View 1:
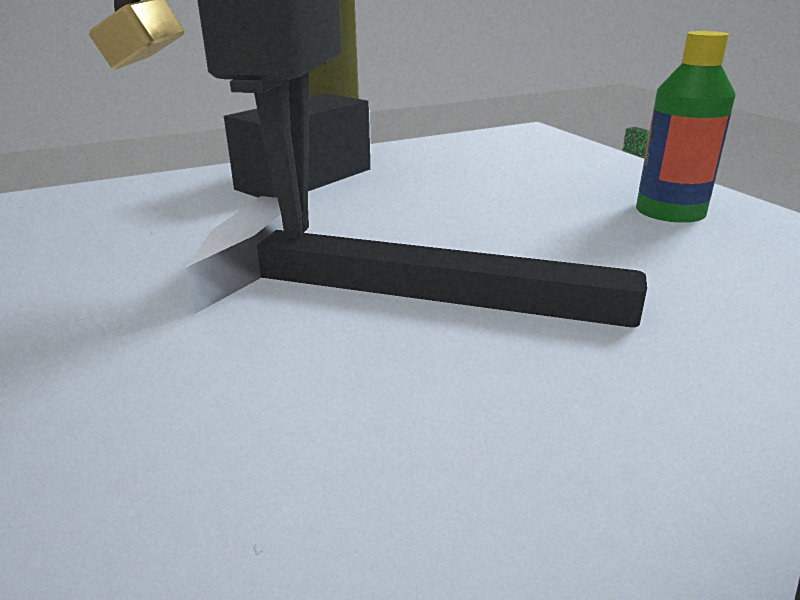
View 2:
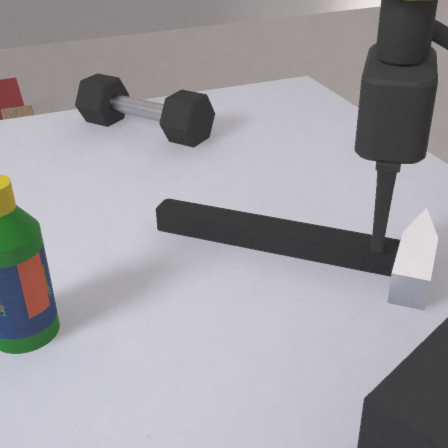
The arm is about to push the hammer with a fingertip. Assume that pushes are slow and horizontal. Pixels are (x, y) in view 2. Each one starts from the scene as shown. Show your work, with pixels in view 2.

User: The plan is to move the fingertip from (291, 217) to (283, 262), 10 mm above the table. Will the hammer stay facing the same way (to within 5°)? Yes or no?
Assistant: Center of mass: (397, 257)
Looking along the push, its line passes 102 mm right of the center of mass.
Pushing on the right turns it counterclockwise.
Answer: No

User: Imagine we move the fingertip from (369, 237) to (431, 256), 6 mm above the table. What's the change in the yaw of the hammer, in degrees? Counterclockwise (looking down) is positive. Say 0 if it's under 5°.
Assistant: Center of mass: (397, 257)
Looking along the push, its line passes 33 mm left of the center of mass.
Pushing on the left turns it clockwise.
Answer: -29

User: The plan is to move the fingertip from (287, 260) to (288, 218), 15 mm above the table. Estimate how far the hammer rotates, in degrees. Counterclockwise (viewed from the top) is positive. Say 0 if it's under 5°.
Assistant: Center of mass: (397, 257)
Looking along the push, its line passes 100 mm left of the center of mass.
Pushing on the left turns it clockwise.
Answer: -25

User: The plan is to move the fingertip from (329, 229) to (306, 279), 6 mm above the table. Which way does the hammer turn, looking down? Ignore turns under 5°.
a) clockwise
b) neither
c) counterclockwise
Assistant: Center of mass: (397, 257)
Looking along the push, its line passes 72 mm right of the center of mass.
Pushing on the right turns it counterclockwise.
Answer: c

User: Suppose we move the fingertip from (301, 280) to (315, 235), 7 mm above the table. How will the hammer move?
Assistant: Center of mass: (397, 257)
Looking along the push, its line passes 80 mm left of the center of mass.
Pushing on the left turns it clockwise.
Answer: It slides, and turns clockwise by about 25° (seen from above).

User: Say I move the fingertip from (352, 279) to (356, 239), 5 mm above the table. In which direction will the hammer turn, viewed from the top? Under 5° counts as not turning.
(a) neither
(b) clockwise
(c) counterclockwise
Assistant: Center of mass: (397, 257)
Looking along the push, its line passes 38 mm left of the center of mass.
Pushing on the left turns it clockwise.
Answer: b
